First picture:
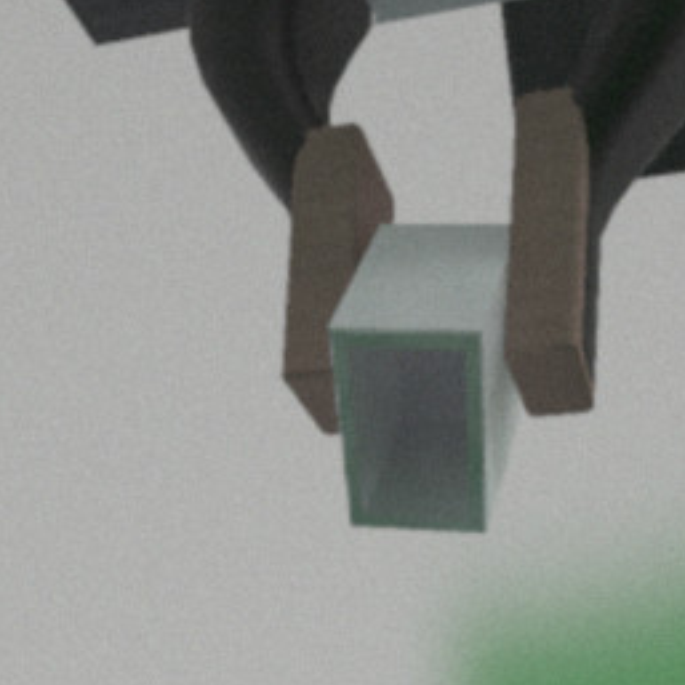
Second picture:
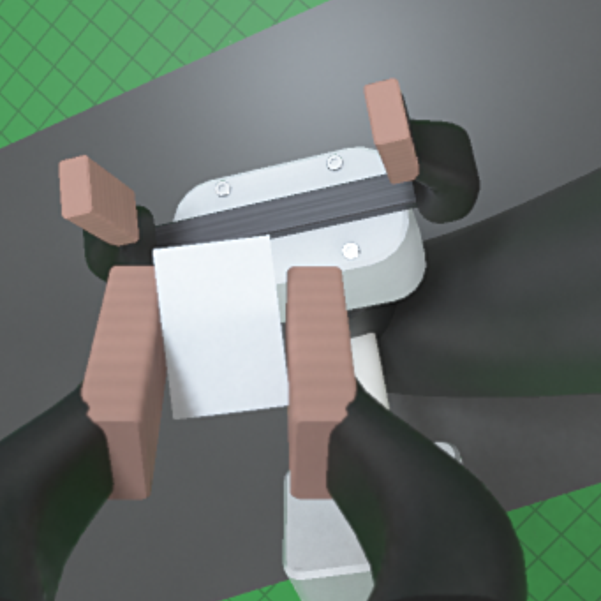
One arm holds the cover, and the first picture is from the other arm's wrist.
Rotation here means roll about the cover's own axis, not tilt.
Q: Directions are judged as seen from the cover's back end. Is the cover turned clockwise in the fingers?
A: No
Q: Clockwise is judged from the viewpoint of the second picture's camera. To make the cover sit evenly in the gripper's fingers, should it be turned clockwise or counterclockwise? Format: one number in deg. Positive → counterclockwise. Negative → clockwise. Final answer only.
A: -7.2
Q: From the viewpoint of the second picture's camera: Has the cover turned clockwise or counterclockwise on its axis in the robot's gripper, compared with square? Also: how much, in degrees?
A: 7.2° counterclockwise
